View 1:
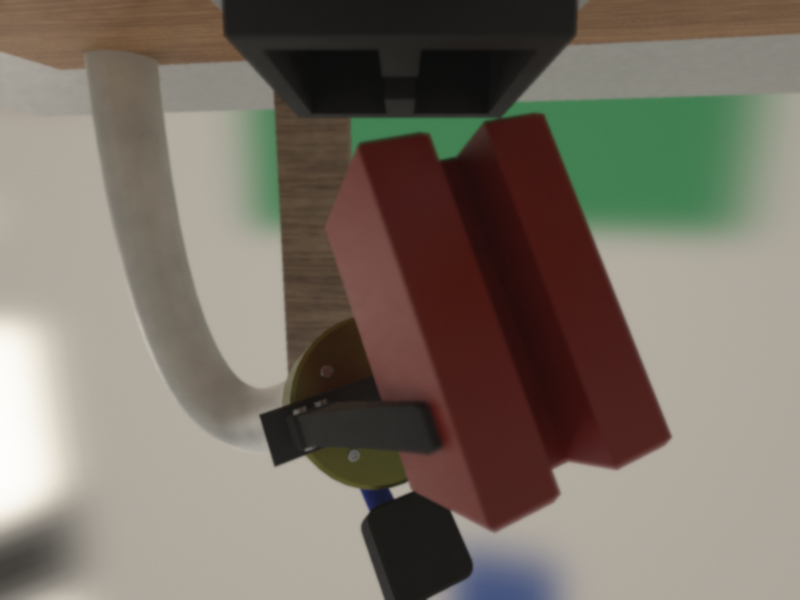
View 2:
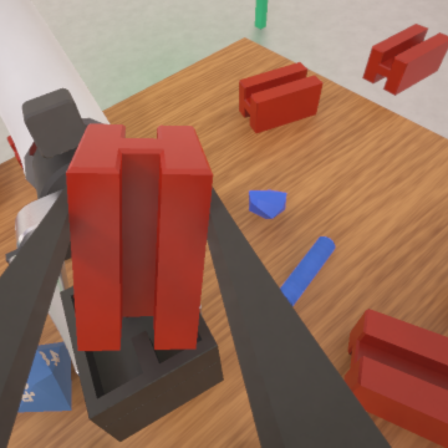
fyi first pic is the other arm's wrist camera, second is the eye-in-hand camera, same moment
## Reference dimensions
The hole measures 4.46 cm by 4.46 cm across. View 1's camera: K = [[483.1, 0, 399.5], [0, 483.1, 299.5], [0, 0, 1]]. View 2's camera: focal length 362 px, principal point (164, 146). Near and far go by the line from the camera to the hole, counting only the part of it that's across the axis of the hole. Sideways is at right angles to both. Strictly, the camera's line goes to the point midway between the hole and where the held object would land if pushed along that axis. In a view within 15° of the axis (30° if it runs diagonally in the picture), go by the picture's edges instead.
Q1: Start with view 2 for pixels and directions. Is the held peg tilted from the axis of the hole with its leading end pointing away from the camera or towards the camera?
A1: Towards
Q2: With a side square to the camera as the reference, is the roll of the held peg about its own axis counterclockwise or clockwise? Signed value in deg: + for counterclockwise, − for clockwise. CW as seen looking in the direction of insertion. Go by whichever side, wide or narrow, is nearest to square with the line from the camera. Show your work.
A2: Across its leading end, its midline runs from (89, 307) to (185, 306)
Square to the camera, that would run from (89, 307) to (185, 306)
So it's rolled about 0°
So: 0
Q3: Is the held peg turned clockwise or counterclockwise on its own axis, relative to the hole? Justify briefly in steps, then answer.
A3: Across its leading end, its midline runs from (89, 307) to (185, 306)
Matched to the hole, that would run from (90, 320) to (181, 294)
So it's rolled about 20° clockwise
So: Clockwise
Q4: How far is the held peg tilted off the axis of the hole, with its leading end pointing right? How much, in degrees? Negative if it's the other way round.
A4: -20
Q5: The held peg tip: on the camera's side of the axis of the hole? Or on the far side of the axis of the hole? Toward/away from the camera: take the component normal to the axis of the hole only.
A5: Camera's side
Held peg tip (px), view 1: (420, 171)
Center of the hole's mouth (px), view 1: (400, 88)
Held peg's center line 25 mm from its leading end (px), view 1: (458, 276)
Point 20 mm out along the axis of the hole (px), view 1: (400, 187)
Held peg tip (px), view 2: (138, 306)
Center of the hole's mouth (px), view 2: (131, 316)
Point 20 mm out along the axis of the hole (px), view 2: (120, 295)
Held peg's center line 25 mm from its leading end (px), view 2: (139, 254)
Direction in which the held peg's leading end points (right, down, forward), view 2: [-0.04, 0.93, 0.37]
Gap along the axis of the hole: 16.1 mm
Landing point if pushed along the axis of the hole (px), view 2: (146, 323)
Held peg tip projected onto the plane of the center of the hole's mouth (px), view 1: (421, 96)
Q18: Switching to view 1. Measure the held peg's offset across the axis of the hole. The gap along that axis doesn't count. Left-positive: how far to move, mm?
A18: 4.5 mm
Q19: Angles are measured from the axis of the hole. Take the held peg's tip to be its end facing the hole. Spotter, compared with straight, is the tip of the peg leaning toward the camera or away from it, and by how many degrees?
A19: Away from the camera, 15°
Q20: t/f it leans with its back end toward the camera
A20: true
